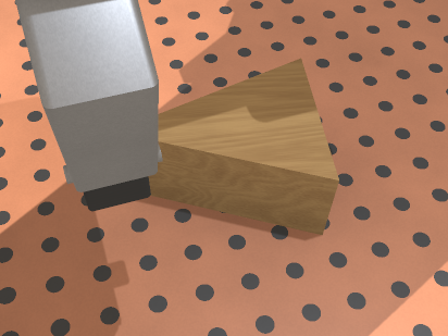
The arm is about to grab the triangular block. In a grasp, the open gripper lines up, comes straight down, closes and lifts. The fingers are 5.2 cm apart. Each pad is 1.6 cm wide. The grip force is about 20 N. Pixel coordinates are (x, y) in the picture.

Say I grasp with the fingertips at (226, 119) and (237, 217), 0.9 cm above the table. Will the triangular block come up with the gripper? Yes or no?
Yes
